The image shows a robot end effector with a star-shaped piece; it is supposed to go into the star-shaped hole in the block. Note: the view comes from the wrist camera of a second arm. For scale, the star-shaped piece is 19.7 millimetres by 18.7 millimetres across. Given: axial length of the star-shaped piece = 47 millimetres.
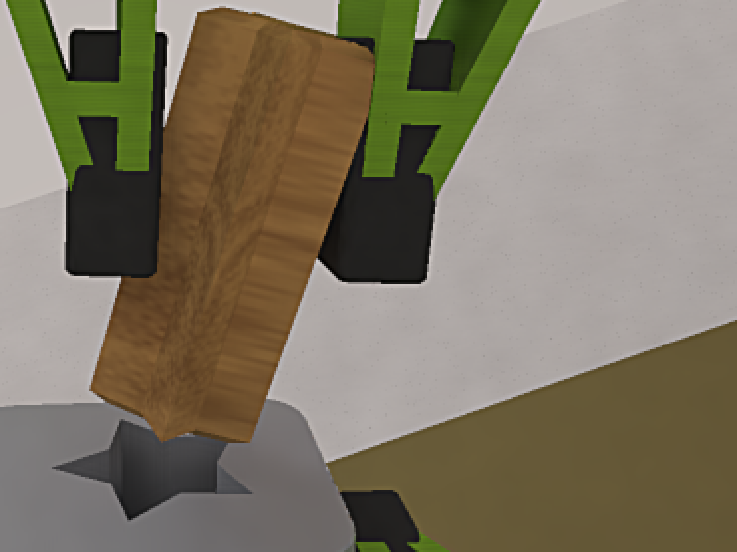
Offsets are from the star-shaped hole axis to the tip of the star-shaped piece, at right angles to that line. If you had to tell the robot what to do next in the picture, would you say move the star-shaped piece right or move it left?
I'd say move it left.
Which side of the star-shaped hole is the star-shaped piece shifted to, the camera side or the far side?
The far side, 1.6 mm.
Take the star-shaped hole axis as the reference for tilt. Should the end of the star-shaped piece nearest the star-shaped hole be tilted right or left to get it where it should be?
right
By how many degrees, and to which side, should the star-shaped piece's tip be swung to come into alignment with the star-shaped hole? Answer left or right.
16 degrees, right
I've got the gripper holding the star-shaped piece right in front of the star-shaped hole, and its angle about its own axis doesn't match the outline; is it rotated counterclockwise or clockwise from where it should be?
It's rotated 6° counterclockwise from where it should be.
